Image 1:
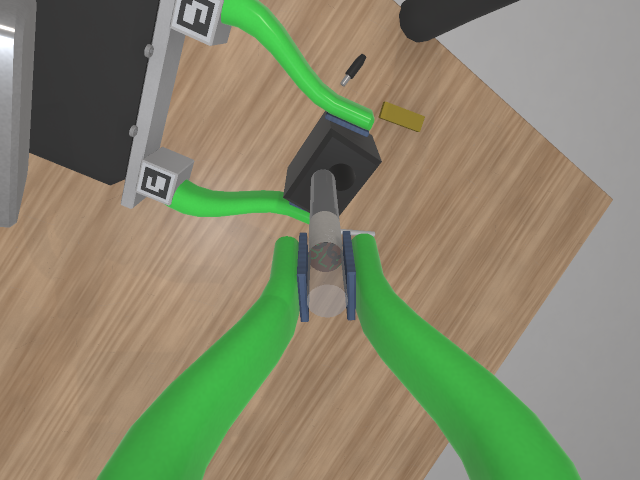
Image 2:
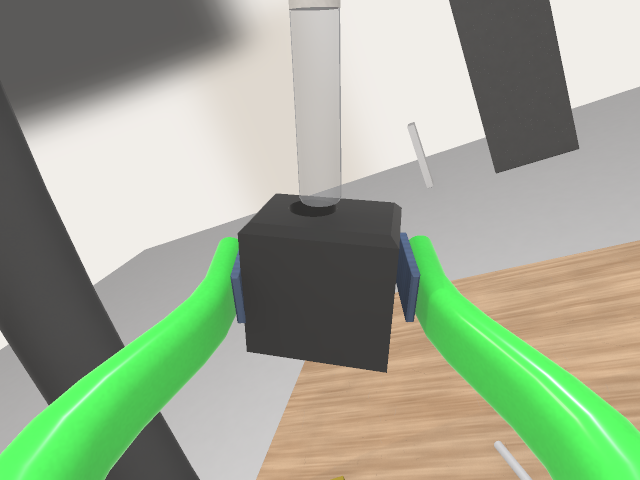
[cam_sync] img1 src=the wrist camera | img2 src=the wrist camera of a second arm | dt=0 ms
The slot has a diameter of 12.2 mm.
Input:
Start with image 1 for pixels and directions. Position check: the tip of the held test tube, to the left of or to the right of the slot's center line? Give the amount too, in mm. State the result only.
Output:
7.2 mm left

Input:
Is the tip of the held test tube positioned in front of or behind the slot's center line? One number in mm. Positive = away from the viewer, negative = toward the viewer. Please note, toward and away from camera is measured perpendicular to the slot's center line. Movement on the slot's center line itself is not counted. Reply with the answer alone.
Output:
-1.6

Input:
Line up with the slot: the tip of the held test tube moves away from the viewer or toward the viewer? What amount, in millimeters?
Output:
1.6 mm away

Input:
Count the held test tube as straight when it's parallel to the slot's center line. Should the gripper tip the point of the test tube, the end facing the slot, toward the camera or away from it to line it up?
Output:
Toward the camera
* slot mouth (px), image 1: (340,177)
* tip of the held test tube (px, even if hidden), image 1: (323,180)
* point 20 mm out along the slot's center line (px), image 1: (343,199)
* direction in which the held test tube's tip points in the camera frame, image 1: [-0.01, -0.48, 0.88]
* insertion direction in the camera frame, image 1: [-0.01, -0.52, 0.85]
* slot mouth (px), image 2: (312,207)
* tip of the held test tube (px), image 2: (320,199)
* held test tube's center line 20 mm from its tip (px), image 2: (317,110)
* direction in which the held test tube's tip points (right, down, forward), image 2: [0.03, 0.90, 0.43]
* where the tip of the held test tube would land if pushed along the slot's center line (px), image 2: (320,218)
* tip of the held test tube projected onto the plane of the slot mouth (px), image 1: (322,175)

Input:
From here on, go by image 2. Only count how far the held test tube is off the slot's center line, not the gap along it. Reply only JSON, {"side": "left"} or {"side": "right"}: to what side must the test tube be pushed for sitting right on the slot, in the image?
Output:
{"side": "left"}

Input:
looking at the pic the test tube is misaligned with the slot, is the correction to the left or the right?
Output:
to the left
